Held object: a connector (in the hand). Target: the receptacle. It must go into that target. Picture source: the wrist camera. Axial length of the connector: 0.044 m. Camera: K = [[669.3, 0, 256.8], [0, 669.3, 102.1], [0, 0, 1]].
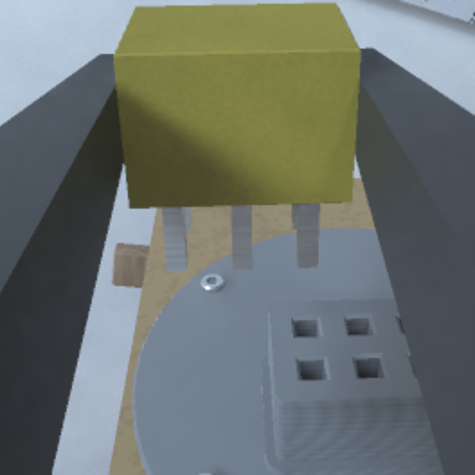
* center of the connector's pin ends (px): [242, 243]
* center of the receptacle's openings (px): [364, 344]
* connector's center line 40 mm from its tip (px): [237, 49]
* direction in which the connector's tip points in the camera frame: [0.01, 0.91, 0.42]
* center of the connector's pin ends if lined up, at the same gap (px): [373, 228]
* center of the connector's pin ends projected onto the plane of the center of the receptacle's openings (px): [244, 361]
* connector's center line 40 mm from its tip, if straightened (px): [237, 49]
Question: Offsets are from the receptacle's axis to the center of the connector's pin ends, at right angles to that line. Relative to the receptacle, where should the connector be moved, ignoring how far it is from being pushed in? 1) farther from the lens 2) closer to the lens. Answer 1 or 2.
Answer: 1
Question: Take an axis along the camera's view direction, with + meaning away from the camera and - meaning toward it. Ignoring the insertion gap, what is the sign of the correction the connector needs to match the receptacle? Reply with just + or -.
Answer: +
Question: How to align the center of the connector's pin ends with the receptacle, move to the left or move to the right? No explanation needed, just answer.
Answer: right
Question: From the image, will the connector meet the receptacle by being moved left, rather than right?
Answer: No
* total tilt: 0 degrees
